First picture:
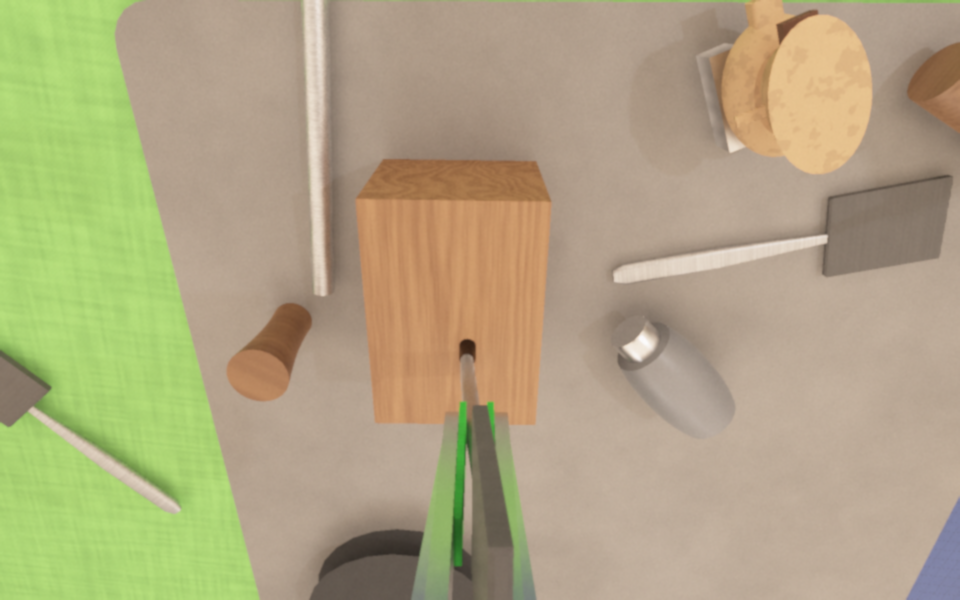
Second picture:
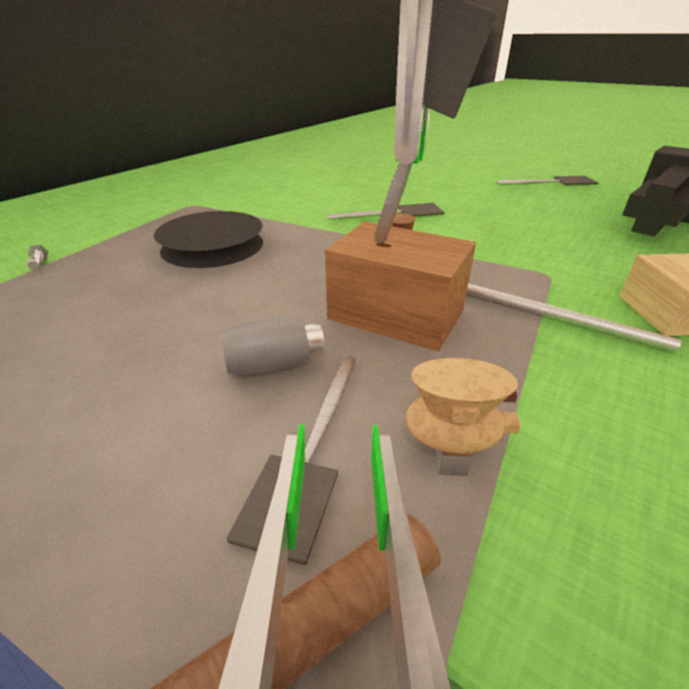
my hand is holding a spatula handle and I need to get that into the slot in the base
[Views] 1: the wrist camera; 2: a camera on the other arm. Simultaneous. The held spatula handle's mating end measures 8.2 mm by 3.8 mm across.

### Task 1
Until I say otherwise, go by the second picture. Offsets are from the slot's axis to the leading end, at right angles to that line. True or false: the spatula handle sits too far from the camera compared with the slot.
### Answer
True

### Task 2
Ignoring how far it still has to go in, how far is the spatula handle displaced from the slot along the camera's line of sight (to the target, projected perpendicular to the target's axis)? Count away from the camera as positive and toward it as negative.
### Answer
+1.6 mm

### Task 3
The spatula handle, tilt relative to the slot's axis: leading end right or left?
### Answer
left

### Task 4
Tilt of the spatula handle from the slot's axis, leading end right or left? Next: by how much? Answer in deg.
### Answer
left, 14.4°

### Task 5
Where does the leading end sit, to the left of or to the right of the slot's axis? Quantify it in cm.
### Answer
left, 0.32 cm

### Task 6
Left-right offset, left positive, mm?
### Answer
3.2 mm

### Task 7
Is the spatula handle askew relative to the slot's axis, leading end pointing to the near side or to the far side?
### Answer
far side

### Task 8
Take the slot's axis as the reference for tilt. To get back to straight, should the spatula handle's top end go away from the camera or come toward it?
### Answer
Away
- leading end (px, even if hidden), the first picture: x=466, y=364
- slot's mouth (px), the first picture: x=467, y=352
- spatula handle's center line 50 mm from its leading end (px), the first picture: x=473, y=430
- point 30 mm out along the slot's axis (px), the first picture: x=464, y=415
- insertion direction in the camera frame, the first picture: [0.00, -0.45, 0.89]
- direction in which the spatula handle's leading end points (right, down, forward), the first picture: [-0.05, -0.17, 0.98]
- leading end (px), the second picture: x=378, y=242
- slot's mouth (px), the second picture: x=383, y=245
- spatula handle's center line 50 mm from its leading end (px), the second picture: x=407, y=159
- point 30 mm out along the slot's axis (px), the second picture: x=386, y=192
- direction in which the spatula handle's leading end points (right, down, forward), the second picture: [-0.23, 0.66, 0.72]
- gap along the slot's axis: 0.09 cm
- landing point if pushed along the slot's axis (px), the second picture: x=378, y=243
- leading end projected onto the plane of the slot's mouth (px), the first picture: x=466, y=362

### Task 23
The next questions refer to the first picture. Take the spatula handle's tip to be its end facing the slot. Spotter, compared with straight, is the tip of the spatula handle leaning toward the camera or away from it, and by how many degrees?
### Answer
Away from the camera, 17.0°

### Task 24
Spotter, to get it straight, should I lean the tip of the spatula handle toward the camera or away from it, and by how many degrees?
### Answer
Toward the camera, 17.0°
